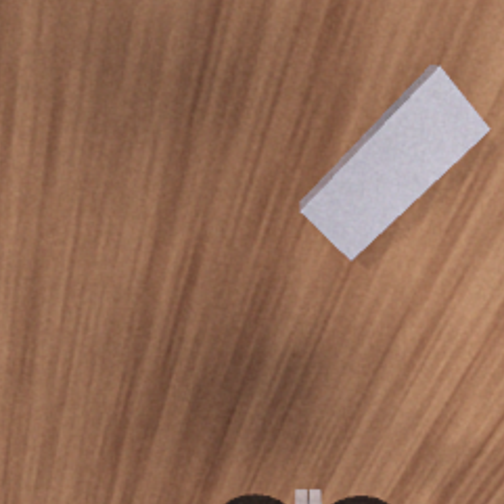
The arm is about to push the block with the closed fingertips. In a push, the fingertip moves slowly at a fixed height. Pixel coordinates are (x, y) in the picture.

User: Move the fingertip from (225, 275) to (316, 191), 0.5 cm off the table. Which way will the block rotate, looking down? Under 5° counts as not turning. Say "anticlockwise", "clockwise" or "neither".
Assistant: clockwise
